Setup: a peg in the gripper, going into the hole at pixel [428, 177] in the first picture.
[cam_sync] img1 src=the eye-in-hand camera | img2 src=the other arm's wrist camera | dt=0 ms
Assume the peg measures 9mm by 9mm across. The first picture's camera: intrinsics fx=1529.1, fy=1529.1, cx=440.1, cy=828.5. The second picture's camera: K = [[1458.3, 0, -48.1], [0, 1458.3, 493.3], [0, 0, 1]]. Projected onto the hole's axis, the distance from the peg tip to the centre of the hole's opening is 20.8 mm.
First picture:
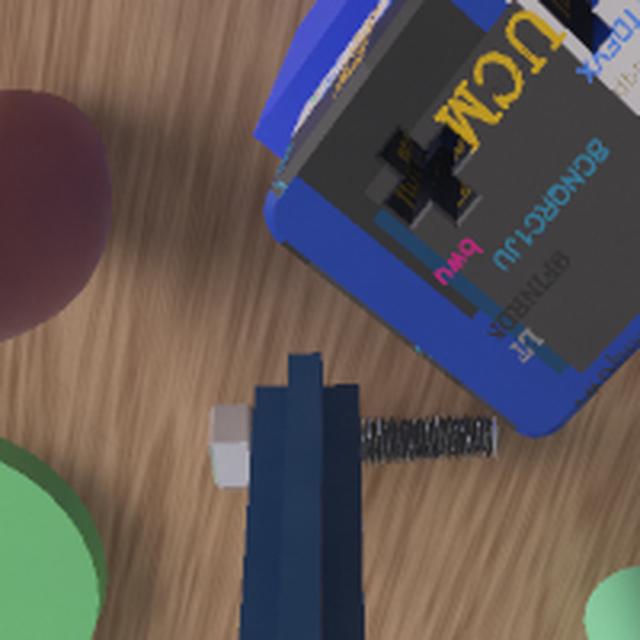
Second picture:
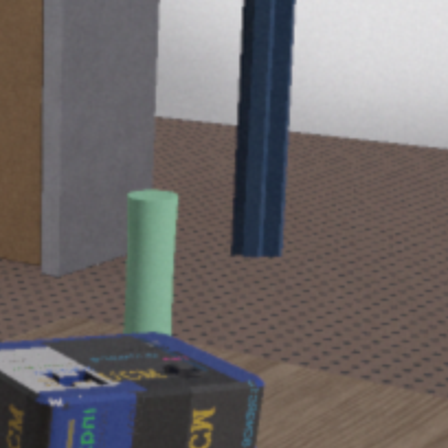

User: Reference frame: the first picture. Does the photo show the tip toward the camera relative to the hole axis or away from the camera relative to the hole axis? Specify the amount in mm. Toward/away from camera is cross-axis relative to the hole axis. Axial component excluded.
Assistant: Away, 14.0 mm
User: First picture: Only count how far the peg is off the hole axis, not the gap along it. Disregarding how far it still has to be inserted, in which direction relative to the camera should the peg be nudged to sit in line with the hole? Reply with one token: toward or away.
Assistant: toward
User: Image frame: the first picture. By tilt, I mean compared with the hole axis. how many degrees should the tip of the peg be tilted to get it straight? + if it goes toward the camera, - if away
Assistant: -4°
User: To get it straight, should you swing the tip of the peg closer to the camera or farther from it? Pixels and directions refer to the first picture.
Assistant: farther
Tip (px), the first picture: x=308, y=399
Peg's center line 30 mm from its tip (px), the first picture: x=303, y=619
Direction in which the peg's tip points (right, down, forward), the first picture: [-0.05, -0.73, 0.68]
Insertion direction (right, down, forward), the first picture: [0.06, -0.66, 0.75]
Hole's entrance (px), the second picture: x=177, y=370
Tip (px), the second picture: x=256, y=255
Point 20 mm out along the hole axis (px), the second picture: x=190, y=264
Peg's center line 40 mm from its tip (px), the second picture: x=267, y=29
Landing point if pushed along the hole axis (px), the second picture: x=241, y=364
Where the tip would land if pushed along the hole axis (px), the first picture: x=335, y=302
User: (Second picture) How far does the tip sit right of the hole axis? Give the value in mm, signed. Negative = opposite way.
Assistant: 11.7
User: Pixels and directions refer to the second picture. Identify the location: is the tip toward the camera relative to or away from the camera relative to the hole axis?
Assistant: Away
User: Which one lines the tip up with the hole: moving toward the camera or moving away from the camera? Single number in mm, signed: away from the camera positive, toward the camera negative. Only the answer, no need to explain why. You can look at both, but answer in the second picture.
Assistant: -9.6
